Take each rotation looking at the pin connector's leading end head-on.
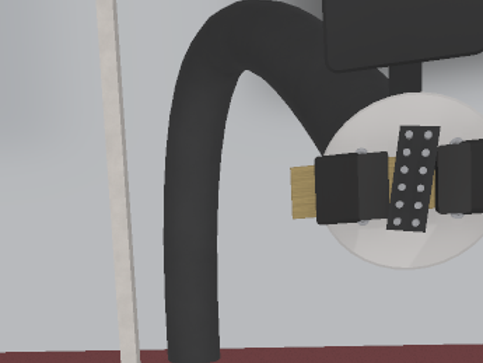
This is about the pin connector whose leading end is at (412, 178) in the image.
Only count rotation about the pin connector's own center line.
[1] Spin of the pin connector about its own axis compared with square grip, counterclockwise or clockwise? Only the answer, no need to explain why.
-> clockwise
